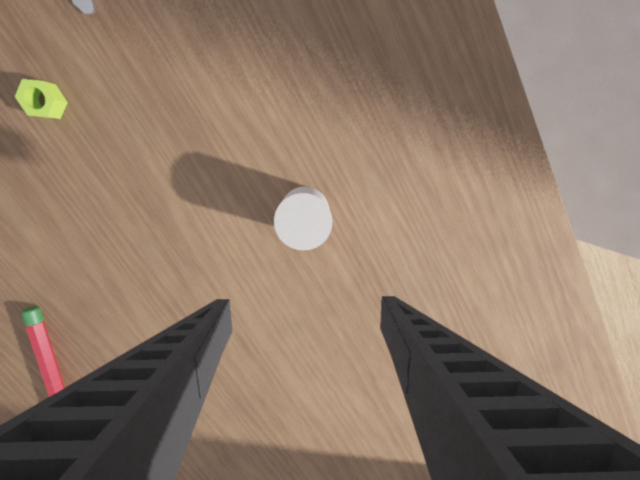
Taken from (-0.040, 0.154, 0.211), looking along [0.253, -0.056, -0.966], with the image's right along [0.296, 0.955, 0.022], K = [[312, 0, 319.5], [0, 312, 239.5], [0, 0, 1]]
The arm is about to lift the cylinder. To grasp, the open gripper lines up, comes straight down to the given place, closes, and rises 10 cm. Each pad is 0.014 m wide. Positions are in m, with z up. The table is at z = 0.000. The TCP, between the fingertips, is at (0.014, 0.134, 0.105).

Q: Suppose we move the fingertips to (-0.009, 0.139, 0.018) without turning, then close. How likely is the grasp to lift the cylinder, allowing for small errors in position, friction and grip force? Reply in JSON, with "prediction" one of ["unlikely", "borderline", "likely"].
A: {"prediction": "likely"}
